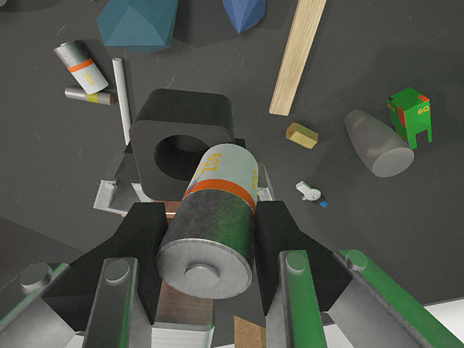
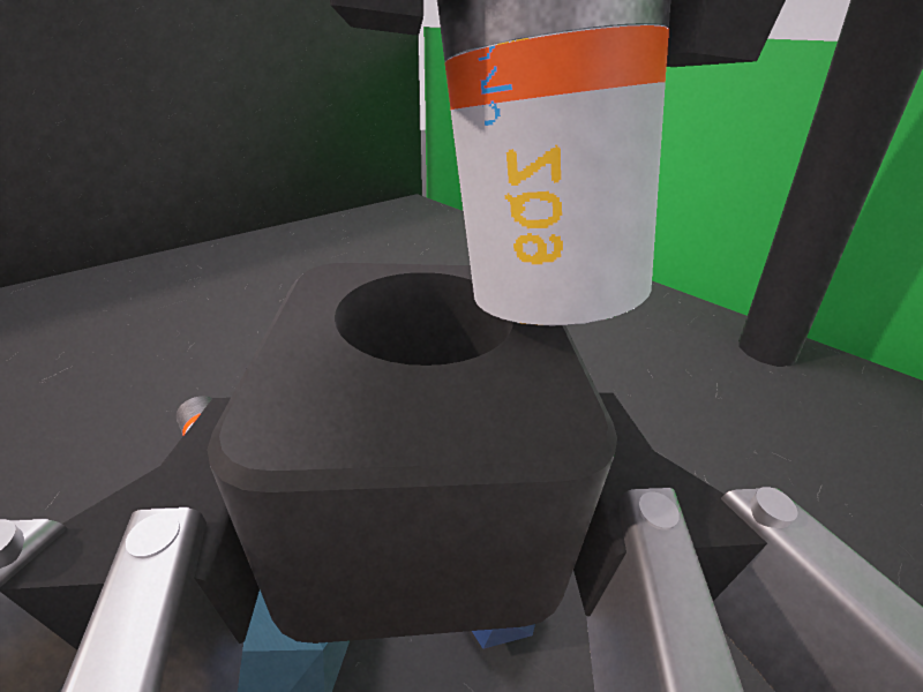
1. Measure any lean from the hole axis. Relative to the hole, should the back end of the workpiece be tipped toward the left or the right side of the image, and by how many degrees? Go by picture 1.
Toward the right side, 10 degrees
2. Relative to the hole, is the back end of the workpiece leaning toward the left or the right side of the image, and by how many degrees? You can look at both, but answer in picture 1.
Toward the left side, 10 degrees
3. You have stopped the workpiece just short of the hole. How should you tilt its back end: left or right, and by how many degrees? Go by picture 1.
Right, 10°
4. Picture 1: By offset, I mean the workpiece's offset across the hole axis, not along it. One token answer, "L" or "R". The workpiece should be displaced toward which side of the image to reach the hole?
L
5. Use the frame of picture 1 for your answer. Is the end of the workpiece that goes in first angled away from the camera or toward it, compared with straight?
away
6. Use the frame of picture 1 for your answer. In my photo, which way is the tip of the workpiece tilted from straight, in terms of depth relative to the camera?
Away from the camera
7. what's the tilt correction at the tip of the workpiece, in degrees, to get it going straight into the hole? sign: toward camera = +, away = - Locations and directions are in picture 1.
+8°
